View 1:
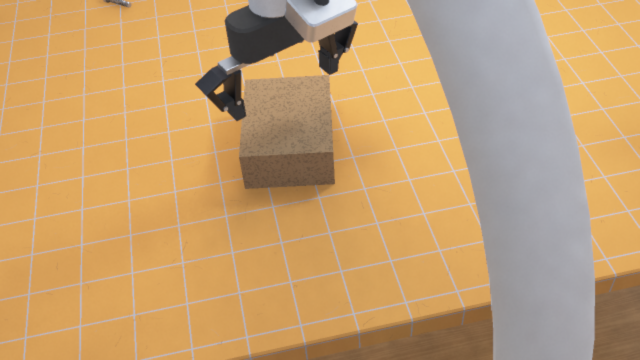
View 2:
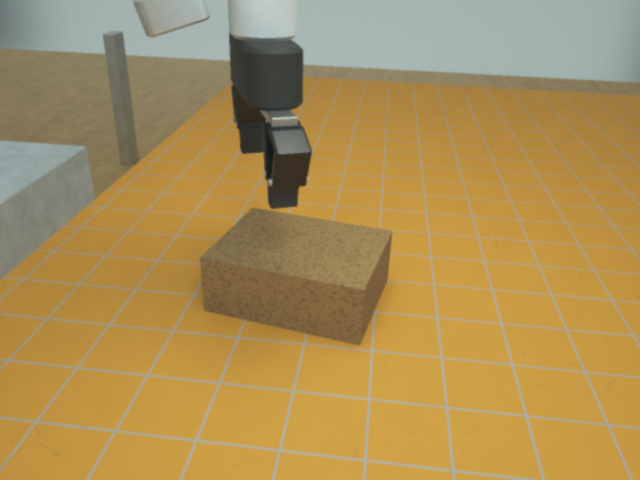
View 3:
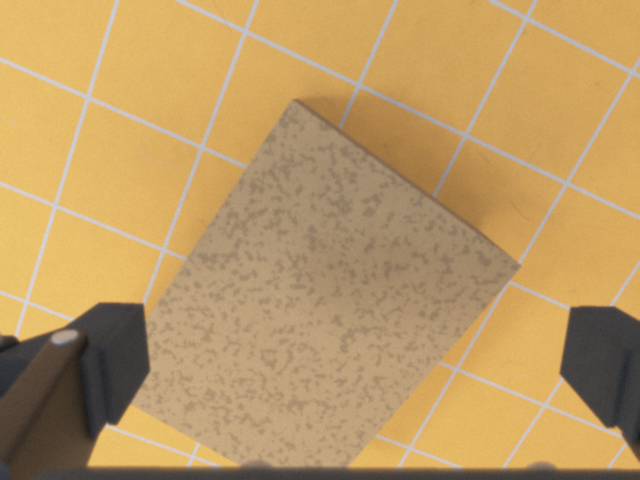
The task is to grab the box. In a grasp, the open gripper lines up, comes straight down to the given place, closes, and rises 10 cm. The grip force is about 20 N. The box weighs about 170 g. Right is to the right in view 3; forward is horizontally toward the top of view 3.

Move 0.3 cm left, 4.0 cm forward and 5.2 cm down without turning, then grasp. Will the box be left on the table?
Yes
